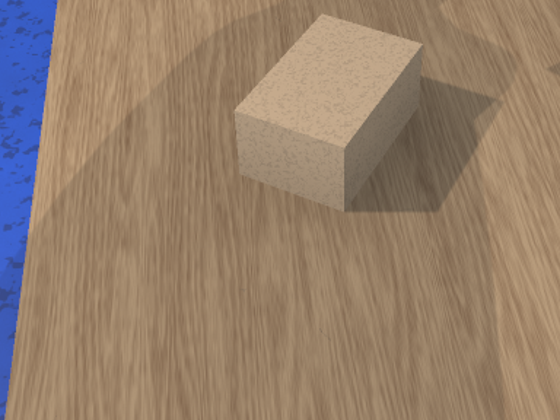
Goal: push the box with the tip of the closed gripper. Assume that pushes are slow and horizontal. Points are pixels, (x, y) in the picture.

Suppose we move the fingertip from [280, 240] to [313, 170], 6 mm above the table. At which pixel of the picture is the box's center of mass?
[332, 108]

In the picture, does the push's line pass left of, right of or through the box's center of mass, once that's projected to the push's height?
Through it

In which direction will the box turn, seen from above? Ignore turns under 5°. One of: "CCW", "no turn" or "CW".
no turn
